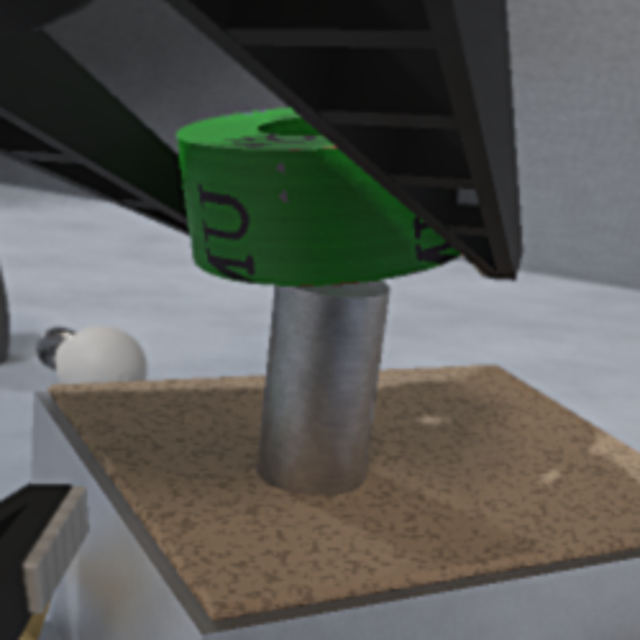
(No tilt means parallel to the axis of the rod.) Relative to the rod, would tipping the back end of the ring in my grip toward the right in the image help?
Yes
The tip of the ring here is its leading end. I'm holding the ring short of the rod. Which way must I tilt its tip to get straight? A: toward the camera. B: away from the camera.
A
